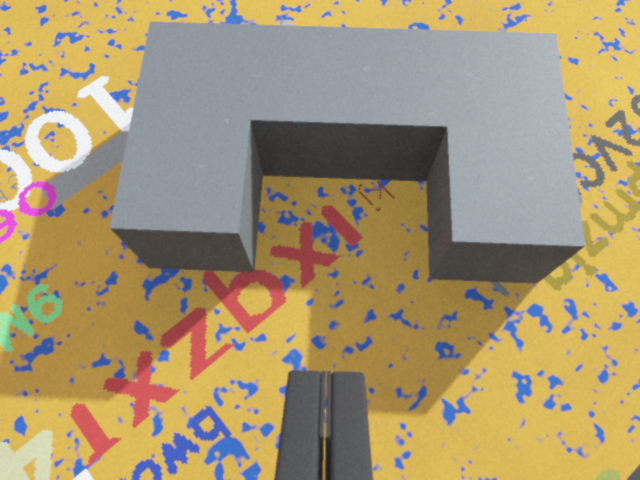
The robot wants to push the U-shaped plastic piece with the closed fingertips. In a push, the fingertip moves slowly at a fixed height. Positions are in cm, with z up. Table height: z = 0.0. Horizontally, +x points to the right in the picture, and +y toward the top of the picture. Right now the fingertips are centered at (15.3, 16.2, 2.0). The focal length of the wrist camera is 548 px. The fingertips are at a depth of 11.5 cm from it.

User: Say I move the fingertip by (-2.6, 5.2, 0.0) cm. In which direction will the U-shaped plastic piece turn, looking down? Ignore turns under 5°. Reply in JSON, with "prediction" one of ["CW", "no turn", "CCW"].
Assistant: {"prediction": "CW"}

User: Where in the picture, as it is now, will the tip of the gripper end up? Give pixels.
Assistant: (218, 180)

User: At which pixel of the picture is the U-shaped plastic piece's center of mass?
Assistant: (346, 140)

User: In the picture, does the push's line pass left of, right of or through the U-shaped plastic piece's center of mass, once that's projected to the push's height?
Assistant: Left of it

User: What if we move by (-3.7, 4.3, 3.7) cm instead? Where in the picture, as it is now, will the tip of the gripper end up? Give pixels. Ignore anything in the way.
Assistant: (112, 132)
